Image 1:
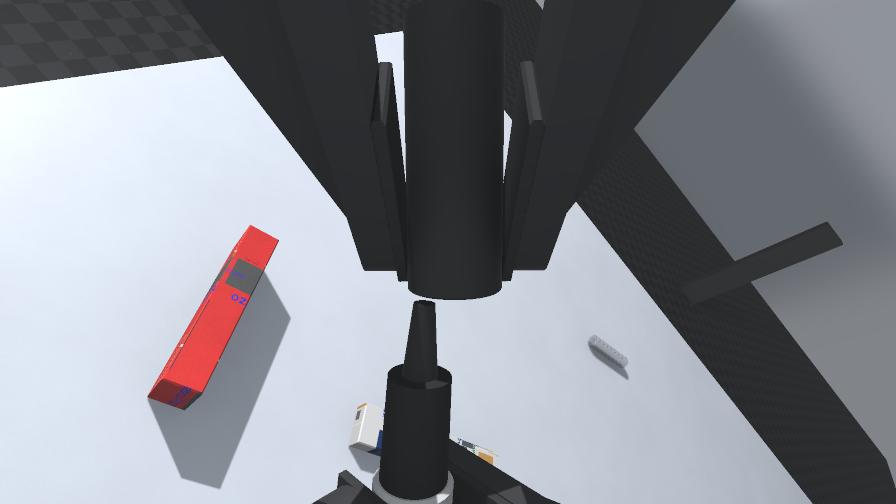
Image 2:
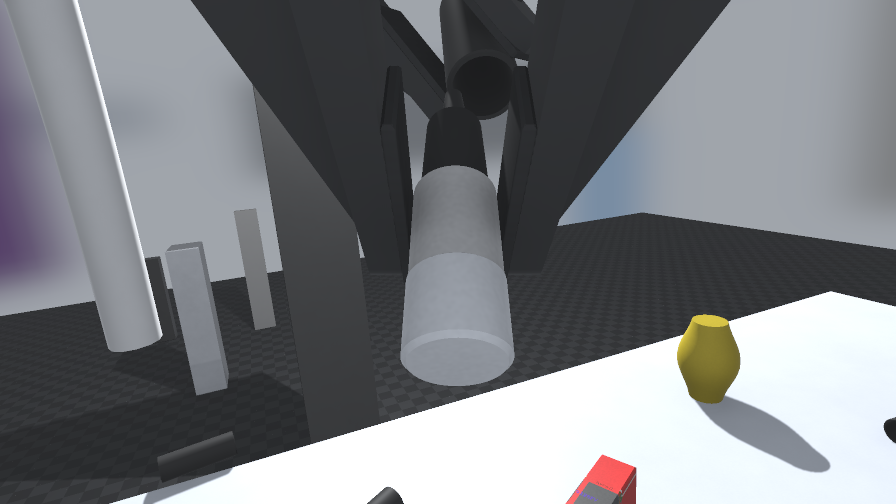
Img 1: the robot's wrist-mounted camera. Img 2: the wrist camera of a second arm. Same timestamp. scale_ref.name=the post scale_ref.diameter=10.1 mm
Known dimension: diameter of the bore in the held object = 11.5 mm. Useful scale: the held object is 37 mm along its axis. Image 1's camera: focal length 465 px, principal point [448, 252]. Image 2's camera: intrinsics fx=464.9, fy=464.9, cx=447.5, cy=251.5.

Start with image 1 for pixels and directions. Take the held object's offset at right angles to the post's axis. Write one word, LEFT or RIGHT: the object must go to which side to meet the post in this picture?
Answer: LEFT
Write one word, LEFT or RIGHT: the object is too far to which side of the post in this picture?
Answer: RIGHT
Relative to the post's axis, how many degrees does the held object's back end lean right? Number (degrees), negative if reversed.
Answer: -4
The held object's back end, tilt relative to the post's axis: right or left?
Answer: Left
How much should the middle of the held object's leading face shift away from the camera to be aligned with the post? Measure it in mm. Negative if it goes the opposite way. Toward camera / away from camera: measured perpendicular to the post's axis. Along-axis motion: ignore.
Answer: -3.7
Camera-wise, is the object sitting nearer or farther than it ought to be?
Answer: farther
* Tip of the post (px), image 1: [424, 302]
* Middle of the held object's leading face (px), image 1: [454, 288]
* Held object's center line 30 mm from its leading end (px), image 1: [454, 72]
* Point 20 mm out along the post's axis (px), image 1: [433, 155]
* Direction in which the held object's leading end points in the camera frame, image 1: [0.00, 0.99, 0.15]
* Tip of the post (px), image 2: [453, 96]
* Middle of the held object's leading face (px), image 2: [483, 87]
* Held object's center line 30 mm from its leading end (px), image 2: [470, 23]
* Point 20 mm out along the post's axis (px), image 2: [452, 44]
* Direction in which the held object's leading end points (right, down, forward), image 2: [0.05, 0.72, -0.69]
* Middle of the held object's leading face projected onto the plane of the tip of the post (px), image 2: [484, 91]
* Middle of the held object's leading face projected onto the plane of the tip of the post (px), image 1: [454, 298]
